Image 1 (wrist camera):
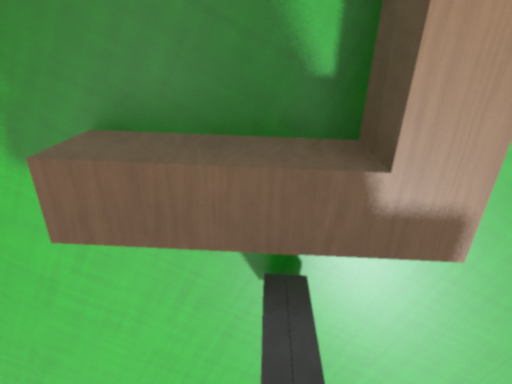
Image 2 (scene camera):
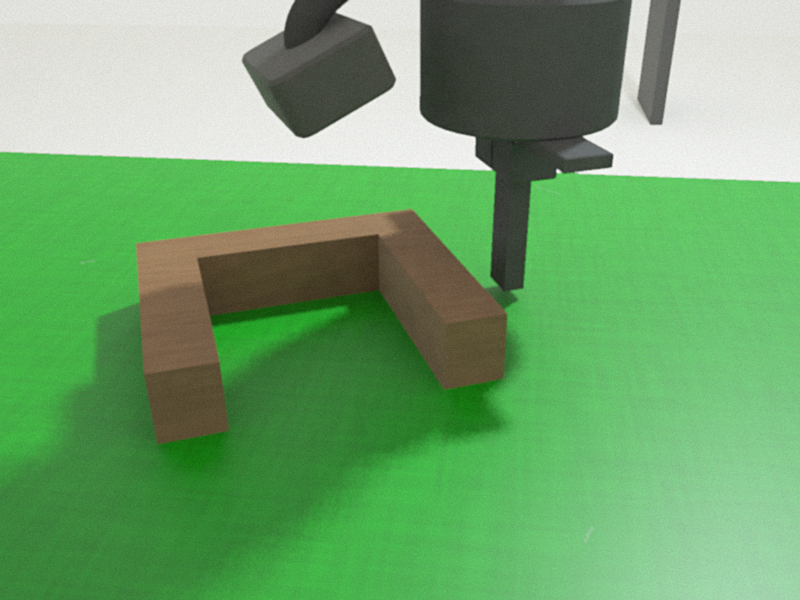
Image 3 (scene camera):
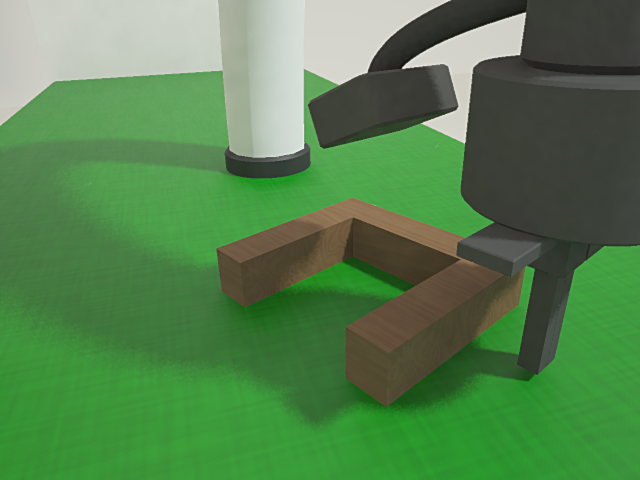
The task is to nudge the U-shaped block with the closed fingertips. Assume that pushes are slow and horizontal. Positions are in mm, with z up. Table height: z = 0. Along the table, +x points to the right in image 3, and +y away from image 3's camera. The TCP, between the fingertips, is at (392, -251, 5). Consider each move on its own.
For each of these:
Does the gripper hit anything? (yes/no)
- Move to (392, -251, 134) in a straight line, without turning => no
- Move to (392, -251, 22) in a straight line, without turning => no
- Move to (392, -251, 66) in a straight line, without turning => no
